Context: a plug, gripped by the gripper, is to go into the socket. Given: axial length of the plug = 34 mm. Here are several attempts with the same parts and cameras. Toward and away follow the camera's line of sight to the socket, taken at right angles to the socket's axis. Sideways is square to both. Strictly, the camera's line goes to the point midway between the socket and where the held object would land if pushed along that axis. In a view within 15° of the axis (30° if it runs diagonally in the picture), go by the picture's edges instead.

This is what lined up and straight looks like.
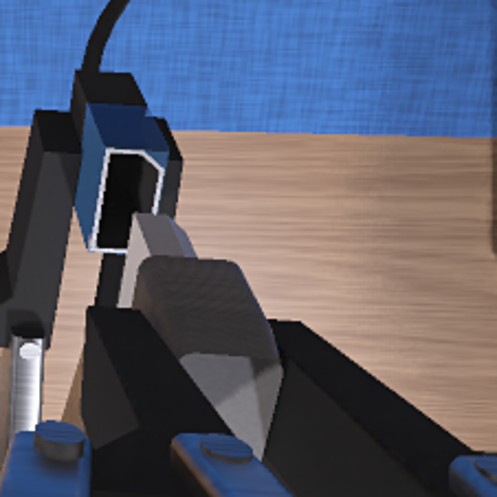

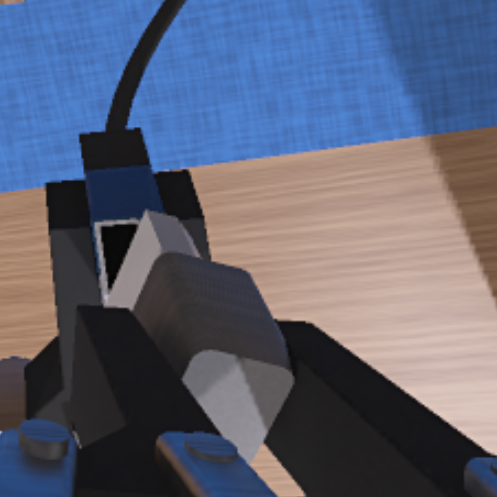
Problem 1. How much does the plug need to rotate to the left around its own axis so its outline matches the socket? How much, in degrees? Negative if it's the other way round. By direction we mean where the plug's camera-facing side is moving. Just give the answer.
26

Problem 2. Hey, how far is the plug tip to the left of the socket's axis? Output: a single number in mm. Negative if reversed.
-2.6

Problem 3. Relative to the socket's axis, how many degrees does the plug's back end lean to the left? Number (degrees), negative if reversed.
-5

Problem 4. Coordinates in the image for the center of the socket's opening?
[135, 276]

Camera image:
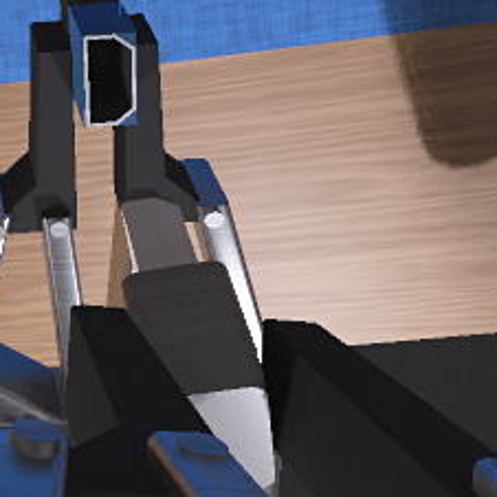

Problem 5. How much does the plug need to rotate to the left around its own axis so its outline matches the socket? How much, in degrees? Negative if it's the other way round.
-9

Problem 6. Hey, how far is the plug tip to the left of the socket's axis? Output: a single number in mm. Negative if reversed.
3.6

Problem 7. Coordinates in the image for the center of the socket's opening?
[110, 80]

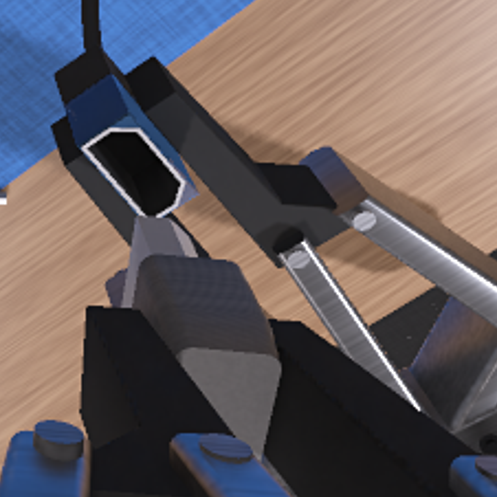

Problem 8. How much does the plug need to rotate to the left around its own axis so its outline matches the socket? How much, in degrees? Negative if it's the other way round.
43

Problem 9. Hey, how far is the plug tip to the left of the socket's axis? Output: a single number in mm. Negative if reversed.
3.7

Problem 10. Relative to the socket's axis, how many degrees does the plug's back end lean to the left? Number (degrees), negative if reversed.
0

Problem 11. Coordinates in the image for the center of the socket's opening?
[138, 171]

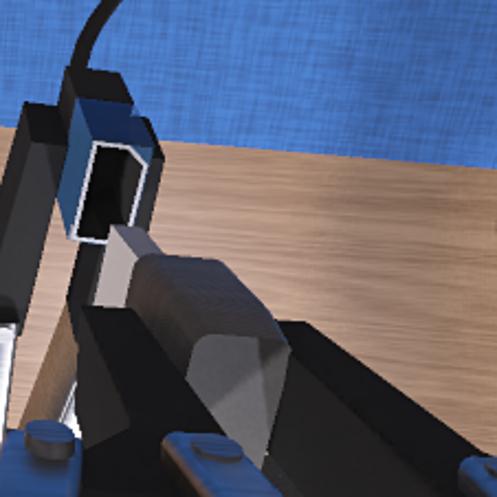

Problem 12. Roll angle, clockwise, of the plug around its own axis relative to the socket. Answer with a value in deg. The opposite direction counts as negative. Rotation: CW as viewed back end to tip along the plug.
2

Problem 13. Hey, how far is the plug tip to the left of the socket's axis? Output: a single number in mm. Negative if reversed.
2.7

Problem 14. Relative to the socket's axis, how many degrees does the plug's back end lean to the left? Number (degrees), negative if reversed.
-11

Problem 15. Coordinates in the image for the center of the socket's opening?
[110, 194]

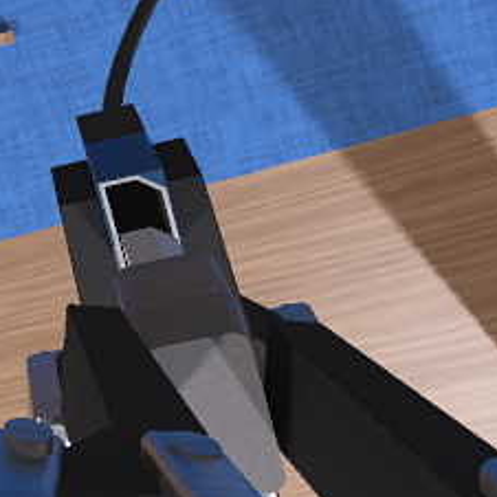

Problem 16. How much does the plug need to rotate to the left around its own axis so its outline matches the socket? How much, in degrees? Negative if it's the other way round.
-1

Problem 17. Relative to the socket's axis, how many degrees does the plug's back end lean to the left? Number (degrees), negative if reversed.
-1

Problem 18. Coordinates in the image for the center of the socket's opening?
[144, 232]

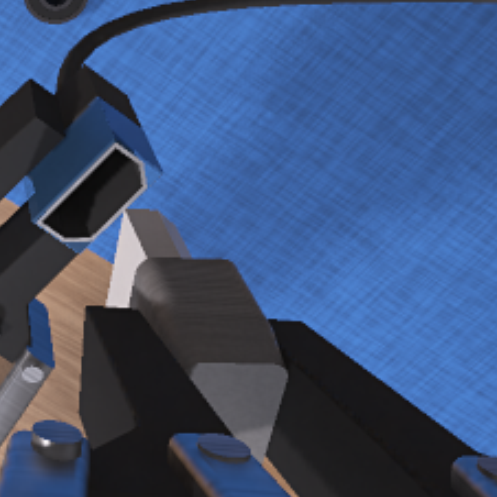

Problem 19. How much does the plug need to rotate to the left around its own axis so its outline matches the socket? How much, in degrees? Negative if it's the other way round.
-34

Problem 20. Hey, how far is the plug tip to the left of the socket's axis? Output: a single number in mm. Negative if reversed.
-3.6

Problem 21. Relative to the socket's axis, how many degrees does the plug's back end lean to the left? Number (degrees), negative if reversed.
-3

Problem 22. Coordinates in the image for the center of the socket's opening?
[97, 199]

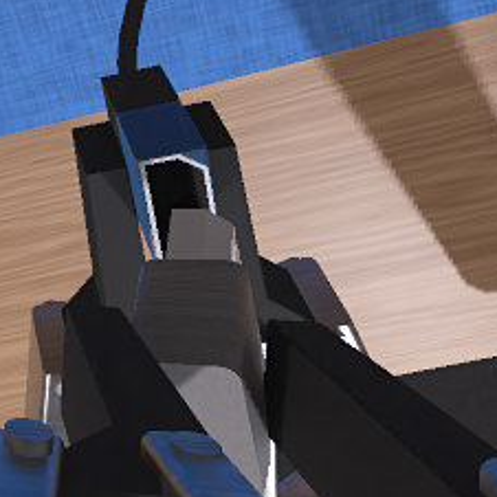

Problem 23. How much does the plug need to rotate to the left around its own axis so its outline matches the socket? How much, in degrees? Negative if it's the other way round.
-1

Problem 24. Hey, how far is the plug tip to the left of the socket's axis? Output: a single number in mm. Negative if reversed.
-0.9

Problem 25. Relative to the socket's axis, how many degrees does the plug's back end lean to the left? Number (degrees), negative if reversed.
19

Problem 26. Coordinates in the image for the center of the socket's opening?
[181, 210]
